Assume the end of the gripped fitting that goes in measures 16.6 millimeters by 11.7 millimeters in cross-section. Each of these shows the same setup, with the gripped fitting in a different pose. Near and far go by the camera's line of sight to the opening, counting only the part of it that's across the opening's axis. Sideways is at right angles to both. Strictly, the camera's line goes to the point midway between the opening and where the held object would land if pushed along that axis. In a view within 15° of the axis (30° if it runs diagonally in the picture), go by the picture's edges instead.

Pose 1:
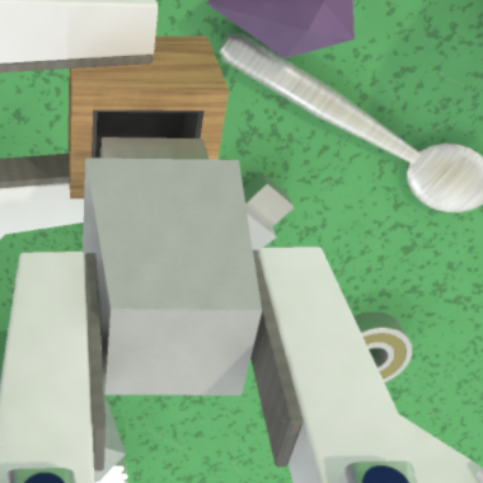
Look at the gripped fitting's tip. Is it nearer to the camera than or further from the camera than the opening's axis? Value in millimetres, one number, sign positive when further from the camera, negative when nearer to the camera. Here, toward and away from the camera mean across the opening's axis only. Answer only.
0.0

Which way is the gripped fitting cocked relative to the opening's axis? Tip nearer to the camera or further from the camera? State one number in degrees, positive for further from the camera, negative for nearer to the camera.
0

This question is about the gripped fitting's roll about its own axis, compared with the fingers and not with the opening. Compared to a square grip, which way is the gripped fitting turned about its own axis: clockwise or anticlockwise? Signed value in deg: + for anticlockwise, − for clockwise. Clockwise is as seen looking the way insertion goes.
-2

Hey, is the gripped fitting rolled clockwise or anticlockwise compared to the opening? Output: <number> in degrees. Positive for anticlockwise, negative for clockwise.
0

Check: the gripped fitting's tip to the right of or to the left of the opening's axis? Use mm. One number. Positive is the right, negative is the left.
0.0

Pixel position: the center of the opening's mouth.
[145, 147]

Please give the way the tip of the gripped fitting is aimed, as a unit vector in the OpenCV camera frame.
[-0.01, -0.67, 0.75]

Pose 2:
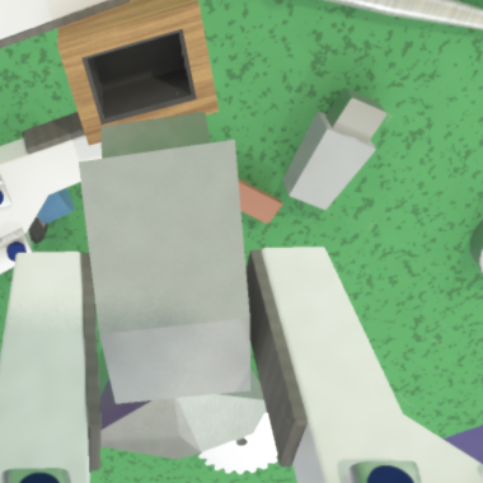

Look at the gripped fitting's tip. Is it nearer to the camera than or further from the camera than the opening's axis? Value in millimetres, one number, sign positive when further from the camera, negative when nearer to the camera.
1.4

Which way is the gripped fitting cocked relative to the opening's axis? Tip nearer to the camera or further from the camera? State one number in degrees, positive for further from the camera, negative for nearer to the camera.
-8

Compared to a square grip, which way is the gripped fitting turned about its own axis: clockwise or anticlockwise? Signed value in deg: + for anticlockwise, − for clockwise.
10

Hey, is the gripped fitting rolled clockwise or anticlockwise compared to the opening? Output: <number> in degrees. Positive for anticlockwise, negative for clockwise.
-7

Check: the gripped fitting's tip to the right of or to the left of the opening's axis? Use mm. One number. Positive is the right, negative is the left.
1.1

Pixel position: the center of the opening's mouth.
[140, 78]

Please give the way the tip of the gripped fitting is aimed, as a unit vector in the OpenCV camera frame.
[0.01, -0.76, 0.66]

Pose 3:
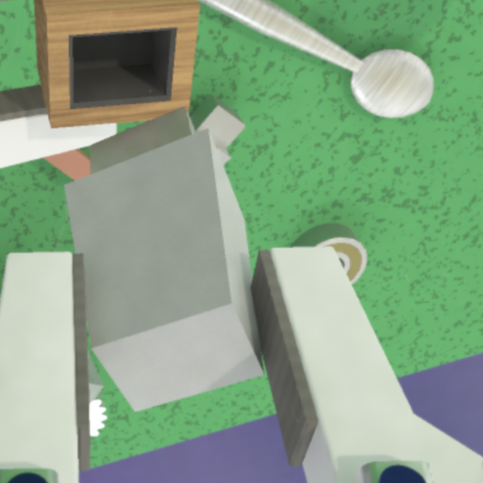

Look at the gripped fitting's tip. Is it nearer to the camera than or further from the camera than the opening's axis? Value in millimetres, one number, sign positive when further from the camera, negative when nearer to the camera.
5.4

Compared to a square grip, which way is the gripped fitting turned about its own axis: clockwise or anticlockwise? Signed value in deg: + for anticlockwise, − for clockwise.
25

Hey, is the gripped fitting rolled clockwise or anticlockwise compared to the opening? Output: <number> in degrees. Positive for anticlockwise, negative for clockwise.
25

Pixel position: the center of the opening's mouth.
[121, 69]

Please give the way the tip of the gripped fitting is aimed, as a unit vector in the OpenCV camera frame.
[-0.02, -0.74, 0.68]

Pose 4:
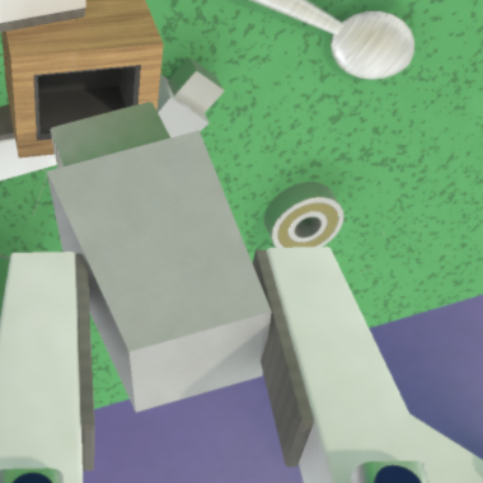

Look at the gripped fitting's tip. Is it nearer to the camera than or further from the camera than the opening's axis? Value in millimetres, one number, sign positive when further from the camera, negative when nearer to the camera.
-4.2

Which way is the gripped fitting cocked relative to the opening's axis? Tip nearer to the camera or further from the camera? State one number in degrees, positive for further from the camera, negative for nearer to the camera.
-2

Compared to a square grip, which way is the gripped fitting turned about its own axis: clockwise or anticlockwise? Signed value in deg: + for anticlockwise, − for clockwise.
7

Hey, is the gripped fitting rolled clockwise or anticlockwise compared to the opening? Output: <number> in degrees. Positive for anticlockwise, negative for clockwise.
7

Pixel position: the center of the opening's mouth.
[87, 104]

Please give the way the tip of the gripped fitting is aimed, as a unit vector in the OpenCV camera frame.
[-0.24, -0.77, 0.59]

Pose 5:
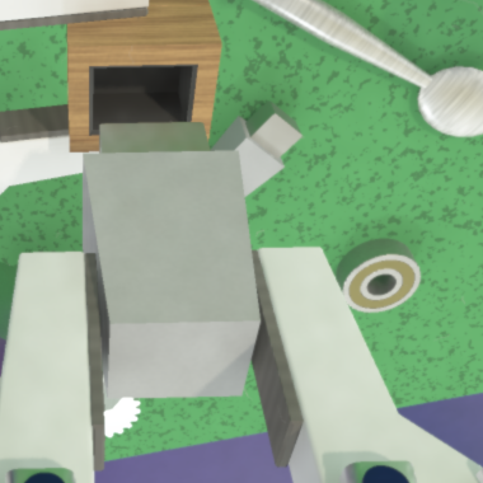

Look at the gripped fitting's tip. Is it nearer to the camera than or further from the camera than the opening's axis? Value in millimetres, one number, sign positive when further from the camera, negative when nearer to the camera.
0.0

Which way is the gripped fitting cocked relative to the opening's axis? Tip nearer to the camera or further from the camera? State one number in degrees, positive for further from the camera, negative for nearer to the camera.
0

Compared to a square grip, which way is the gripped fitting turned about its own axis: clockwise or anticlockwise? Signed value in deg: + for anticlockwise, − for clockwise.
0

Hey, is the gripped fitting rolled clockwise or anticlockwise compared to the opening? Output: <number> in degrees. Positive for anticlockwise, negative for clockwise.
0

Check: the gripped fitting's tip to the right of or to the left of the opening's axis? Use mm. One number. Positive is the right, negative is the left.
0.0

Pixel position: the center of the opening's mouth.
[141, 101]

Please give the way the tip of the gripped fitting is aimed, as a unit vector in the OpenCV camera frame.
[-0.02, -0.74, 0.68]

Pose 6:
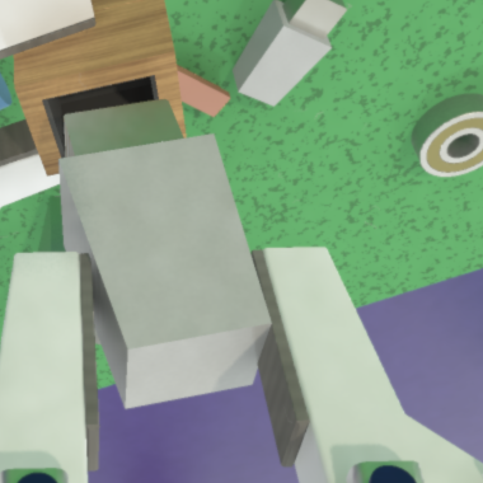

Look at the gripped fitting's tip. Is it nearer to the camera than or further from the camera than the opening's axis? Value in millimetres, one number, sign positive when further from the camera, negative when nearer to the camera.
-3.6

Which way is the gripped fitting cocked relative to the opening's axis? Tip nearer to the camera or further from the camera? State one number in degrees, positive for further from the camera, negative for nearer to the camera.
1

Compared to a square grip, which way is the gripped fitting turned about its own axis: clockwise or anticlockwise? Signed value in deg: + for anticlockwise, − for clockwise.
1

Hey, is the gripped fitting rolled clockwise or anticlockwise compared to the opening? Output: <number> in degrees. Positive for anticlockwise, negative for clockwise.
-11

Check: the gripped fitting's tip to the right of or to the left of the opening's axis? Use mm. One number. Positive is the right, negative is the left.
1.2

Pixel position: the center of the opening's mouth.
[105, 119]

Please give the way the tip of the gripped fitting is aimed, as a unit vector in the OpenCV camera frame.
[-0.19, -0.80, 0.56]

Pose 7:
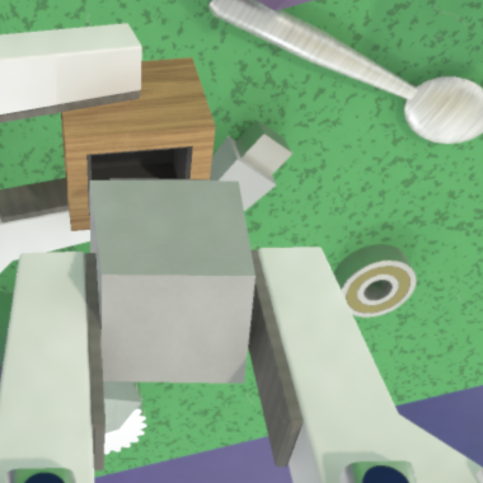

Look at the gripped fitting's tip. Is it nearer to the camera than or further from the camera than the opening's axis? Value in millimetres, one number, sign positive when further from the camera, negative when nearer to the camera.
-0.8

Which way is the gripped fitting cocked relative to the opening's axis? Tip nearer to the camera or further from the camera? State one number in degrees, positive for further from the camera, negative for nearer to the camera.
22

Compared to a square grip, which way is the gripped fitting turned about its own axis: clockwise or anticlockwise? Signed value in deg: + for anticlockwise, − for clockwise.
0

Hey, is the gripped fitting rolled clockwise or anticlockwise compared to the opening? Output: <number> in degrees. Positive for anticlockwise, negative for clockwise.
-2

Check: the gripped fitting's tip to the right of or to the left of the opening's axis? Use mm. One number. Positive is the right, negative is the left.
2.2

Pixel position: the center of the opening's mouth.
[139, 182]

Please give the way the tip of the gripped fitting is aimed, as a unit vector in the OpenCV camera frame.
[0.05, -0.46, 0.89]

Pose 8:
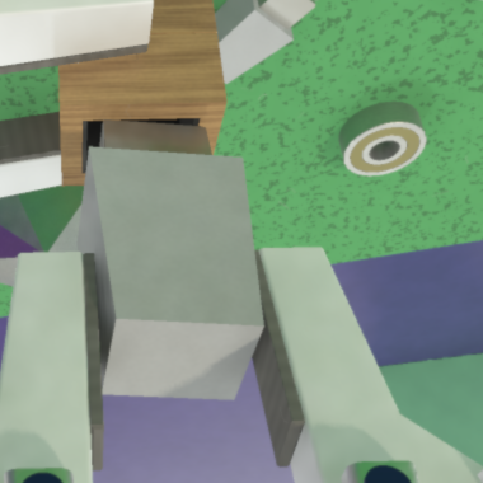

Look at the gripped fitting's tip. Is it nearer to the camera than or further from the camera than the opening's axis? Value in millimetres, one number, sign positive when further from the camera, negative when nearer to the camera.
-1.1

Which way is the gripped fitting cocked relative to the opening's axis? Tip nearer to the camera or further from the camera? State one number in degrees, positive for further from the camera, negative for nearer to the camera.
18

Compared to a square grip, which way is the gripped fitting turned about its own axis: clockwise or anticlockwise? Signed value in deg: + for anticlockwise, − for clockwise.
-6

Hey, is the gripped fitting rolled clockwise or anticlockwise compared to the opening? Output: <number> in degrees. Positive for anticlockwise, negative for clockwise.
-6

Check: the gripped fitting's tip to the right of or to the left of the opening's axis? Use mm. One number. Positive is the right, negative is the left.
1.6

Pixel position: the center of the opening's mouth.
[138, 147]

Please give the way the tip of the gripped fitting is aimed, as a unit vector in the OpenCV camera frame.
[-0.02, -0.74, 0.68]
